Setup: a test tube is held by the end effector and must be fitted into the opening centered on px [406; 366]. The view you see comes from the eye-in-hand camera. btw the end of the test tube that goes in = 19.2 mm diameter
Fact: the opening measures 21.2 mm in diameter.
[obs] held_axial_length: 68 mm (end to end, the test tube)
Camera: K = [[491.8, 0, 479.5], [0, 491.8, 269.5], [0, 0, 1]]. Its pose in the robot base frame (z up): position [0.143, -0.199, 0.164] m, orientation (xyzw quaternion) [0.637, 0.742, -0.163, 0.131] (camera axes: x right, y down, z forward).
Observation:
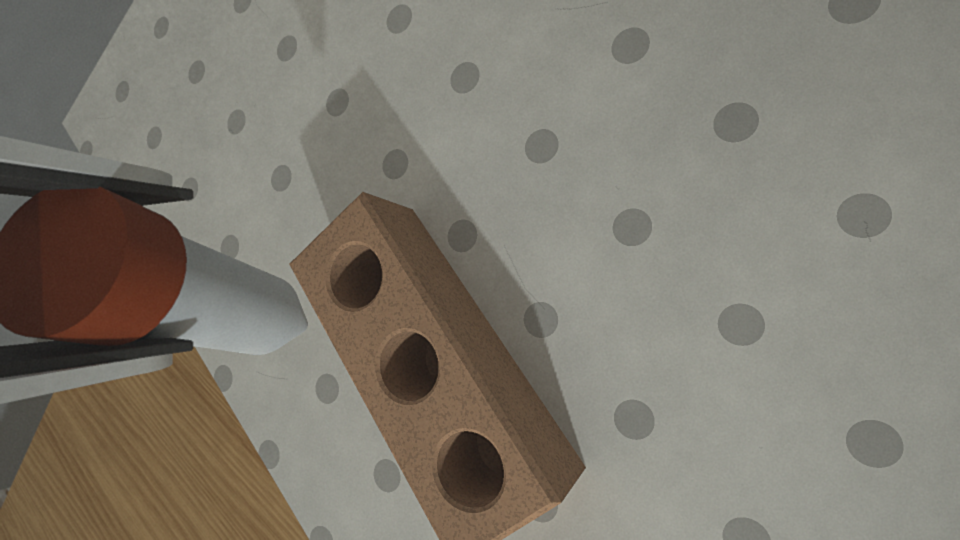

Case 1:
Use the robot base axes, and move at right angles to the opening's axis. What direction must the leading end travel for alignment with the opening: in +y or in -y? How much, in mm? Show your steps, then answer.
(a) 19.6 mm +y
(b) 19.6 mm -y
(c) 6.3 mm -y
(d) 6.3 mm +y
Move down in the image ≈ 15.1 mm, along [0.96, 0.28, 0.00]
Move away from the camera ≈ -16.0 mm, along [0.28, -0.96, 0.00]
y: 15.1 × 0.28 + -16.0 × -0.96 = 19.6 mm
Final answer: a
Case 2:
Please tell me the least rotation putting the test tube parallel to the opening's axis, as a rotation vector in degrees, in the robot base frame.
[12, 12, 0]
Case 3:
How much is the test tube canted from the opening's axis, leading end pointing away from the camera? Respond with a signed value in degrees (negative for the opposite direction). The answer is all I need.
15
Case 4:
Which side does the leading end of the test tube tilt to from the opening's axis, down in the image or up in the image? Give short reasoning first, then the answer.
Leading end at (299, 324)
50 mm back along its center line: (154, 284)
If it were straight, that would be at (95, 332)
The difference has a component of 40.1 px up in the image
At about 5.58 px/mm, that's 40.1 / 5.58 = 7.2 mm
Its back end leans asin(7.2 / 50) = 8° that way, so its leading end points down in the image
Final answer: Down
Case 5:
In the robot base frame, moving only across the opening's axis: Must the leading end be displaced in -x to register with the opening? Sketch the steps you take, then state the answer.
Move down in the image ≈ 15.1 mm, along [0.96, 0.28, 0.00]
Move away from the camera ≈ -16.0 mm, along [0.28, -0.96, 0.00]
x: 15.1 × 0.96 + -16.0 × 0.28 = 10.0 mm
Final answer: No
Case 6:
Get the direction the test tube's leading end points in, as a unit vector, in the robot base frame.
[0.21, -0.21, -0.96]
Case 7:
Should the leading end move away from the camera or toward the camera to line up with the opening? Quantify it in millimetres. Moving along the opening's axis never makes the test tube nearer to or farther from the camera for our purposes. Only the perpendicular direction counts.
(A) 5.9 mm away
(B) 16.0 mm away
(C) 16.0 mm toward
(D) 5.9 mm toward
C
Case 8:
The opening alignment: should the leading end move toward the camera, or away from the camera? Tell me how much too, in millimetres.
16.0 mm toward
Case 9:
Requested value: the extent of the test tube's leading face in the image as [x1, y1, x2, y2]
[291, 316, 307, 333]
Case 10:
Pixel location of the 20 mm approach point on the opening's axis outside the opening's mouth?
(366, 374)
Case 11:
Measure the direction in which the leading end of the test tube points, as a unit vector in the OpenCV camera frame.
[0.16, 0.25, 0.95]
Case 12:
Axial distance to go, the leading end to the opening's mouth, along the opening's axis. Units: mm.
26.4 mm
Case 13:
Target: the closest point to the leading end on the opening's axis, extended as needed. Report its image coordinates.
(351, 377)
